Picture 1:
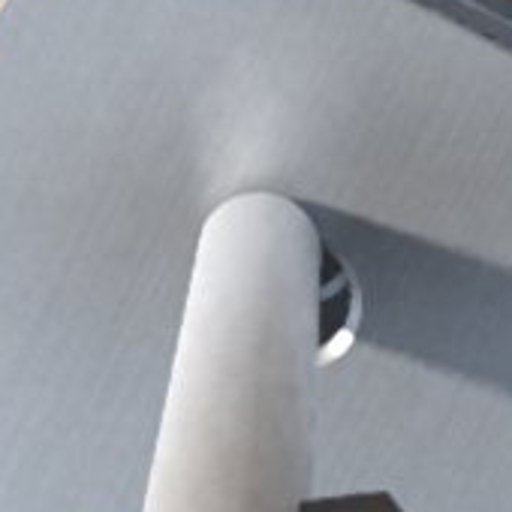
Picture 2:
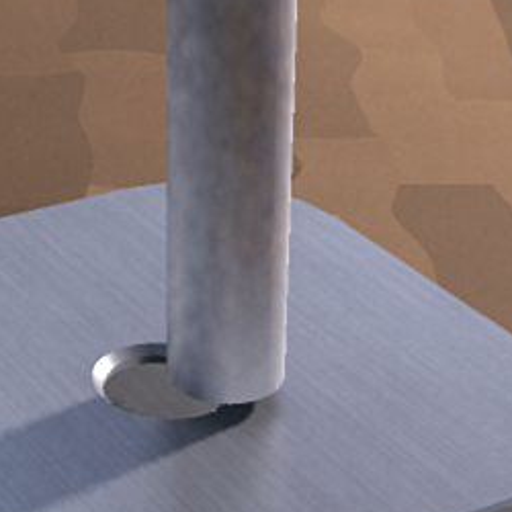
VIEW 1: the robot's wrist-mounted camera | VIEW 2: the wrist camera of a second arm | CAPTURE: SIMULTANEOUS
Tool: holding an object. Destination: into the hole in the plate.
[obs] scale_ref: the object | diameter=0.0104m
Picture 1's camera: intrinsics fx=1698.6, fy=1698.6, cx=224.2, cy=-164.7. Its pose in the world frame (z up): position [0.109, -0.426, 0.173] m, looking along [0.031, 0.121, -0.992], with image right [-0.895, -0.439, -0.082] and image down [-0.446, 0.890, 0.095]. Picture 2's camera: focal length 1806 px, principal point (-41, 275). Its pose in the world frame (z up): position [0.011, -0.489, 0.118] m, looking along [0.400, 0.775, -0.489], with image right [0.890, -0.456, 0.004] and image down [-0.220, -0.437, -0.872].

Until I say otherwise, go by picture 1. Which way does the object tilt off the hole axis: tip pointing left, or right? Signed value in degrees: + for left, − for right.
1

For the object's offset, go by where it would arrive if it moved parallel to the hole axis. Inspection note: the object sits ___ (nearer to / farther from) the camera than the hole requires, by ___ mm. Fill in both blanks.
Nearer to, 4.5 mm

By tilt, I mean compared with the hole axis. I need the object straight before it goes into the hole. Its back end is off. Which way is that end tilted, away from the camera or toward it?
Away from the camera.

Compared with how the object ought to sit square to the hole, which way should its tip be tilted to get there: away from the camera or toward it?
Away from the camera
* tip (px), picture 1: (259, 250)
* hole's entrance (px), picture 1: (287, 300)
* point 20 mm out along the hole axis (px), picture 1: (276, 398)
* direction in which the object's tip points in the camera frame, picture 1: [0.07, -0.16, 0.99]
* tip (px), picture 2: (225, 373)
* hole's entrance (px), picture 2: (163, 379)
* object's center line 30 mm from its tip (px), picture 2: (230, 57)
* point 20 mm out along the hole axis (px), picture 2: (177, 180)
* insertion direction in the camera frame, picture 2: [0.00, 0.87, 0.49]
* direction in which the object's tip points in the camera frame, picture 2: [0.05, 0.88, 0.46]
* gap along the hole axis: 1.4 mm
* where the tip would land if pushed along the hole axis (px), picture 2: (224, 386)
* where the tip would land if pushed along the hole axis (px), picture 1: (260, 245)

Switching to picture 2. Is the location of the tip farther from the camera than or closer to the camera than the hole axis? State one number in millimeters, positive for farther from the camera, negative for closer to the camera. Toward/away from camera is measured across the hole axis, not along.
-0.2

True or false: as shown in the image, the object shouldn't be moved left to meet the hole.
False

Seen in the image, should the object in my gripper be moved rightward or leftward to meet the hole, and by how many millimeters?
Leftward, 5.4 mm
